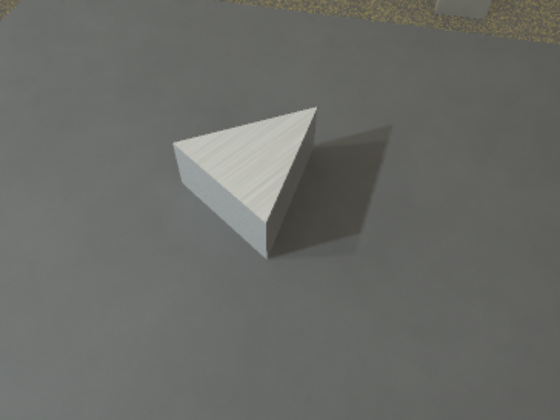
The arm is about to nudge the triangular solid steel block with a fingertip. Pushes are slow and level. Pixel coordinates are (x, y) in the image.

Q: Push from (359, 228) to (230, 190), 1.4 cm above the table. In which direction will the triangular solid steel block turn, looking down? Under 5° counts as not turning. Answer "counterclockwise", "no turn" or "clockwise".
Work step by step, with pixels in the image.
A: In the image, it goes mostly left.
The center of mass is at (253, 174).
The push's line passes below the center of mass.
Pushing left, below the center of mass, turns it clockwise.
Answer: clockwise
